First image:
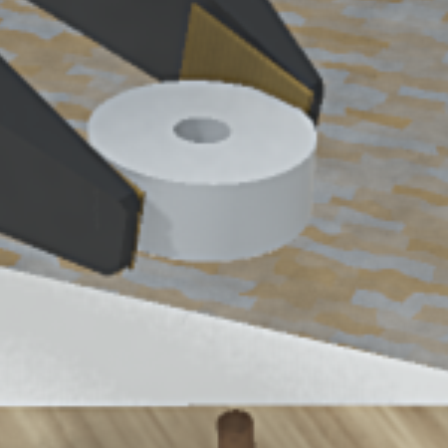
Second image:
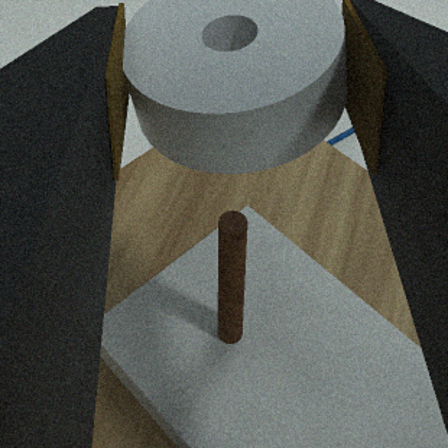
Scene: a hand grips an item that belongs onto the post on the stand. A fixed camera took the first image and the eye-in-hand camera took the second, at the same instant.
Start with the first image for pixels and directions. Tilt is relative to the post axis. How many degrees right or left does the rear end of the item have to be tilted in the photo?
6.1° left.
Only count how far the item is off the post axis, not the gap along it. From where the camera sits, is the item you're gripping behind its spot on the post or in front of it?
Behind
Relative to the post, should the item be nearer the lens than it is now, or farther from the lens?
Nearer
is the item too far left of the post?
yes
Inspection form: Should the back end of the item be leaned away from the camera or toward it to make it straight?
The back end should be leaned 5.6° toward the camera.
